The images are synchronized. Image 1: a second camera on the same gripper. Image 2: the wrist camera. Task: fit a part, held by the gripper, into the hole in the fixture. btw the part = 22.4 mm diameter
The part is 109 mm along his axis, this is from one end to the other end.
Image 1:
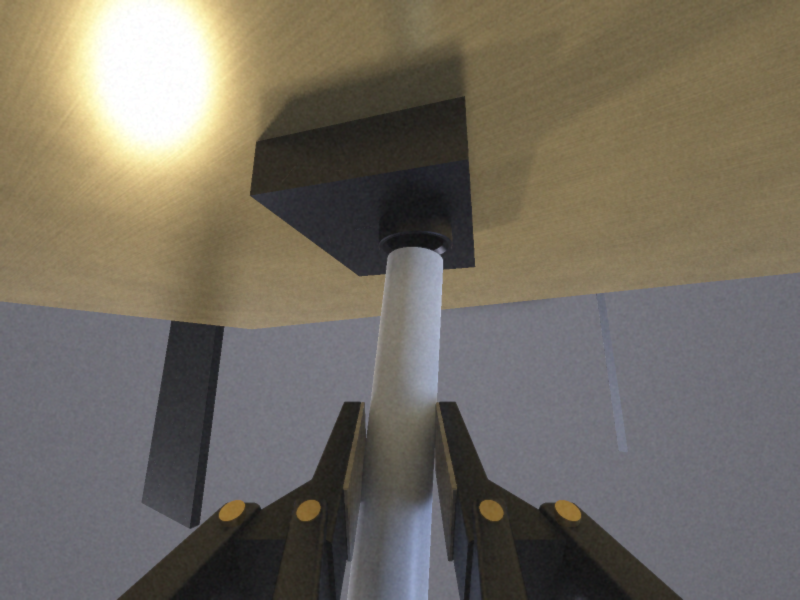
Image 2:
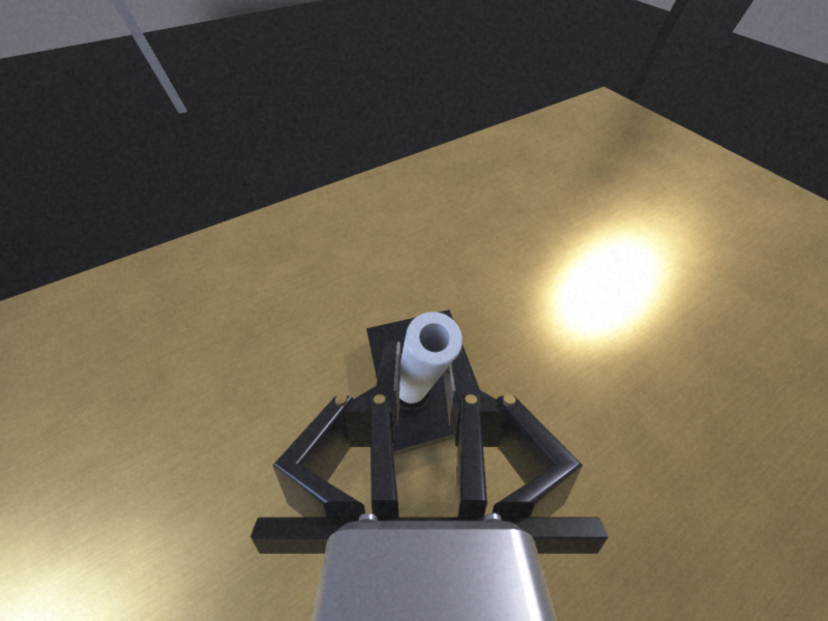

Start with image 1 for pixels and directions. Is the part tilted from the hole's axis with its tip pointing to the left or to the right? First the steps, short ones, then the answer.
Tip at (415, 261)
50 mm back along its center line: (404, 389)
If it were straight, that would be at (416, 390)
The difference has a component of 11.7 px to the left
At about 2.8 px/mm, that's 11.7 / 2.8 = 4.2 mm
Its rear end leans asin(4.2 / 50) = 5° that way, so its tip points to the right
Answer: Right
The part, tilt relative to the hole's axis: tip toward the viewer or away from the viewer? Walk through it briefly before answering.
If it were straight, the part would be seen about 70° from end-on
It's seen about 62° from end-on
Its rear end leans 70 - 62 = 8° toward the viewer, so its tip points away from the viewer
Answer: Away
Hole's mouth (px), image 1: (415, 247)
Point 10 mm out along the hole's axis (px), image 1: (415, 271)
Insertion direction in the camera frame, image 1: [0.00, -0.98, 0.22]
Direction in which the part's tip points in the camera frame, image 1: [0.09, -0.93, 0.35]
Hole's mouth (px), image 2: (411, 389)
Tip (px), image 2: (411, 386)
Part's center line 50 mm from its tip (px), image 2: (418, 370)
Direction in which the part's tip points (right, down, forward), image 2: [-0.09, 0.40, 0.91]
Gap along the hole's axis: 6.0 mm
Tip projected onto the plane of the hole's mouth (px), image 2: (411, 389)
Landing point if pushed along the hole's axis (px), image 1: (415, 247)
